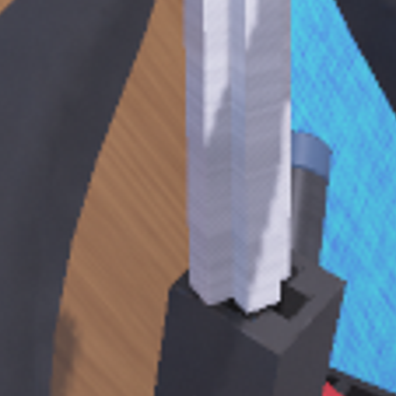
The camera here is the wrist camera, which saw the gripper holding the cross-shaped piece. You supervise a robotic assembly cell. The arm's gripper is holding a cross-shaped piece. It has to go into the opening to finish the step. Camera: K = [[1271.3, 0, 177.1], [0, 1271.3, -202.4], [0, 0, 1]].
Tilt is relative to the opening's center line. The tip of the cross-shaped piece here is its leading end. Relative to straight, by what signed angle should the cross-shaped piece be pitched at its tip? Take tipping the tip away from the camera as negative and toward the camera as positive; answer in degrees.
-5°

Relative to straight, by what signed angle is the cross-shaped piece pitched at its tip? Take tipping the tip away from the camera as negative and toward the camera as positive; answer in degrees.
+5°

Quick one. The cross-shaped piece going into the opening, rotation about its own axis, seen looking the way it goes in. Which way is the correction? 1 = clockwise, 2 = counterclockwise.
2

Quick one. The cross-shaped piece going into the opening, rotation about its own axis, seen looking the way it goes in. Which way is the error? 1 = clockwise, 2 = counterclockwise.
1

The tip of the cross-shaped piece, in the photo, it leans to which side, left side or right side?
right

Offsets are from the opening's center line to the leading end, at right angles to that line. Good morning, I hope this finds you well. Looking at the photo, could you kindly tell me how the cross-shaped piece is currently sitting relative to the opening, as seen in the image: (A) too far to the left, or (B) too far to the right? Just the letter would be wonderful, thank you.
A

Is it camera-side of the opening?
Yes.

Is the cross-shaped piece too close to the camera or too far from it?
Too close

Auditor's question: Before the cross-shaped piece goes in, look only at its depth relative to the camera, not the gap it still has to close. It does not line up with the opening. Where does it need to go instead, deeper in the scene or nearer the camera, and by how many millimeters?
Deeper in the scene, 2.8 mm
